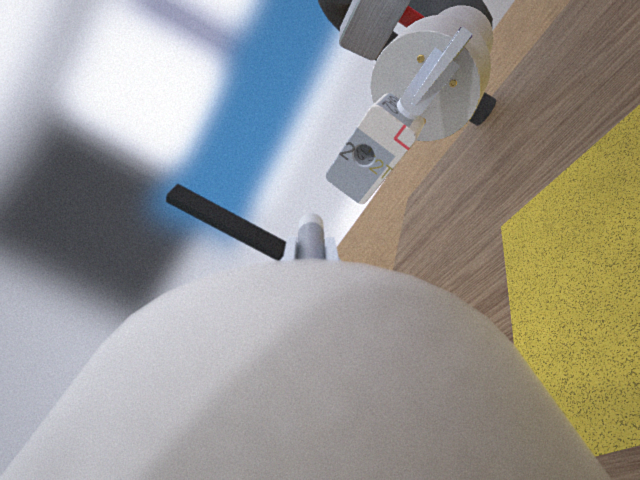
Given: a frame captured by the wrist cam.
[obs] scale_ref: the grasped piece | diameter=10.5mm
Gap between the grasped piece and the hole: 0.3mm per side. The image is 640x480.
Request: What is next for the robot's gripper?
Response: Tilt the grasped piece's rear end 21 deg left and 7 deg toward the bottom of the picture, pivoting on its tip. Shift the grasped piece 7.2 mm right and 12.6 mm toward the top of the picture. Then slide it straight in.
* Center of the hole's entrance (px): (363, 155)
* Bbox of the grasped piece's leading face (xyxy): [299, 213, 323, 235]
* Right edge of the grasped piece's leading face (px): (323, 224)
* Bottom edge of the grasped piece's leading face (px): (311, 235)
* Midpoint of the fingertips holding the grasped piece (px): (311, 247)
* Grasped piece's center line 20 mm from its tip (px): (311, 244)
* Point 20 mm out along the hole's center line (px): (352, 168)
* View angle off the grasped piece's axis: 22 deg
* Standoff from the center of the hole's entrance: 56.1 mm
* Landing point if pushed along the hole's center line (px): (349, 176)
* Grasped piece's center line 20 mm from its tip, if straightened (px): (292, 248)
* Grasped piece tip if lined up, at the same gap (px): (327, 200)
